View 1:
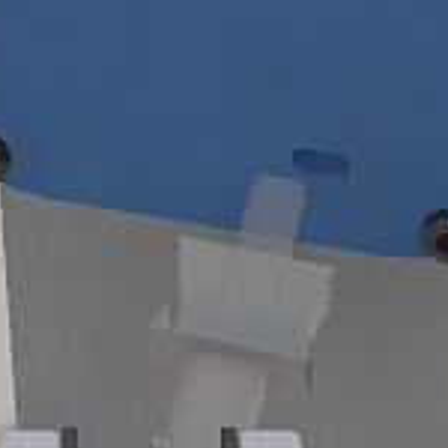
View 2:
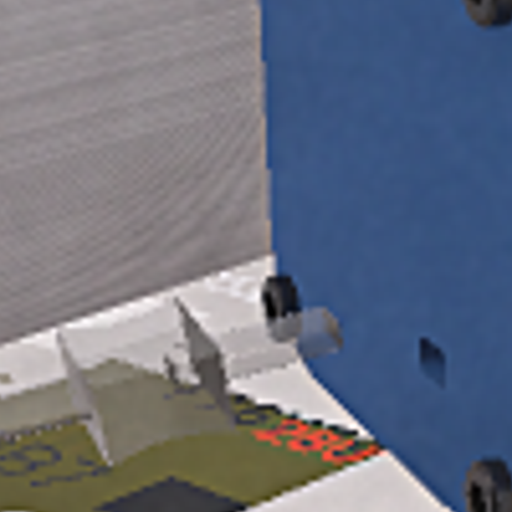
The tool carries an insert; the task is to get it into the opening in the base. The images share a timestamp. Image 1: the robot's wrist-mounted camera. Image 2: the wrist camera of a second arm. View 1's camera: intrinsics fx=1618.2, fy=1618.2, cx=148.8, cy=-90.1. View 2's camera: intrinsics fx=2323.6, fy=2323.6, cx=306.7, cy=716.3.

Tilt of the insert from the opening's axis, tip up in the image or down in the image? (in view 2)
Up

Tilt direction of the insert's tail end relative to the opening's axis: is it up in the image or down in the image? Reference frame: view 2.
Down

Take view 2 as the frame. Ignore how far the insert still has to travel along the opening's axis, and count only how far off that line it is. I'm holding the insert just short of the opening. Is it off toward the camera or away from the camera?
It's off away from the camera.

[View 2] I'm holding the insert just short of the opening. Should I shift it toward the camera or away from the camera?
I should shift it toward the camera.

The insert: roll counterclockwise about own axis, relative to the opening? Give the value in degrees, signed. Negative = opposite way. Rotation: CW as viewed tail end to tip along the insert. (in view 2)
0.0

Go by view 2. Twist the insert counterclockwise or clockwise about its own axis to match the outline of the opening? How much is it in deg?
0.0 deg

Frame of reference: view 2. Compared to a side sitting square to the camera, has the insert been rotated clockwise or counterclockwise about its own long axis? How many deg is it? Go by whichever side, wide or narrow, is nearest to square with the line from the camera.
Hard to tell from this view: somewhere between 37.0 deg clockwise and 0.0 deg. A closer look or another angle would help.

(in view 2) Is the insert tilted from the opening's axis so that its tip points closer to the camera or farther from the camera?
Closer
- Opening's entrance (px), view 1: (320, 163)
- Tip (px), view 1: (280, 185)
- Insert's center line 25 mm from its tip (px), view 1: (220, 392)
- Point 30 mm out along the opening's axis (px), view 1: (272, 379)
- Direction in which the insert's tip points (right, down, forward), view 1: [0.28, -0.64, 0.71]
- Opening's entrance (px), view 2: (432, 362)
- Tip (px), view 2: (332, 327)
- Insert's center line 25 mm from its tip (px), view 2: (46, 405)
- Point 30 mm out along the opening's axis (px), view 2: (87, 416)
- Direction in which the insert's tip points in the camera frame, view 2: [0.95, -0.28, 0.16]
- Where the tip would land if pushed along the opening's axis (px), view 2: (417, 315)
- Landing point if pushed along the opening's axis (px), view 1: (292, 136)

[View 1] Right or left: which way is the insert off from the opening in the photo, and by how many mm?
Left, 4 mm

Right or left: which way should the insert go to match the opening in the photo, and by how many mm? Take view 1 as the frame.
Right, 4 mm
